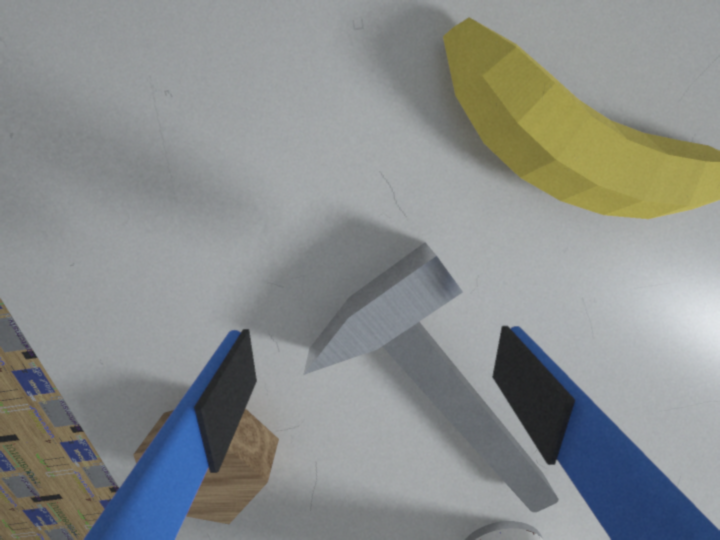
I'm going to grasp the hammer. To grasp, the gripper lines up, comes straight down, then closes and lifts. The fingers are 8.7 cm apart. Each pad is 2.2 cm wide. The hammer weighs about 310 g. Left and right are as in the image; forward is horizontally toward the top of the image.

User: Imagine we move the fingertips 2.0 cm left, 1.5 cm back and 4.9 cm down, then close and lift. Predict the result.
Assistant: A finger hits the hammer on the way in.

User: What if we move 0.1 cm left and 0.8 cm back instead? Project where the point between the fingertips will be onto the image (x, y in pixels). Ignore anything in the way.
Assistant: (372, 370)

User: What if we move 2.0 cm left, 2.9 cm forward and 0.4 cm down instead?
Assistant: (316, 273)
